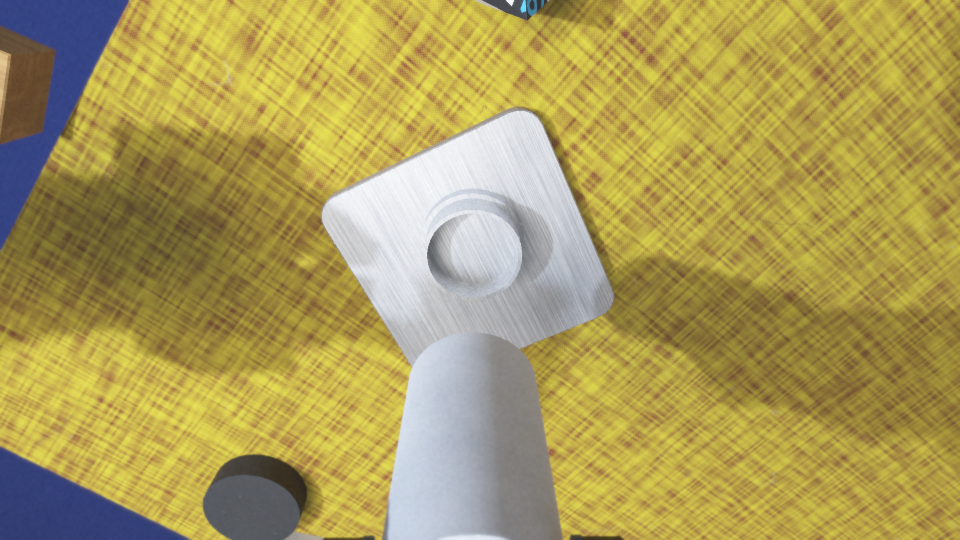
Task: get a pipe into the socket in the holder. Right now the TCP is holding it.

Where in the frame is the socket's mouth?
(472, 256)
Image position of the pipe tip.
(472, 387)
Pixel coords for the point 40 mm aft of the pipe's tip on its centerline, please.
(472, 497)
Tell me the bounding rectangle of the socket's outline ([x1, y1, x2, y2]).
[427, 213, 518, 297]
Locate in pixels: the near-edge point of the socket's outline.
(472, 213)
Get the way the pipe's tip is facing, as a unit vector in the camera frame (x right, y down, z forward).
[-0.01, -0.42, 0.91]
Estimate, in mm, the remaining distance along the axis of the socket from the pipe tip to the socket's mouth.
78 mm
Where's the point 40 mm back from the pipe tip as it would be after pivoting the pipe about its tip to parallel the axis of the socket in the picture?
(472, 497)
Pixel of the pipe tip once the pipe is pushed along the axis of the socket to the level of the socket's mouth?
(472, 271)
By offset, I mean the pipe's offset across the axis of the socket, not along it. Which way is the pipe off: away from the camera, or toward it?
away
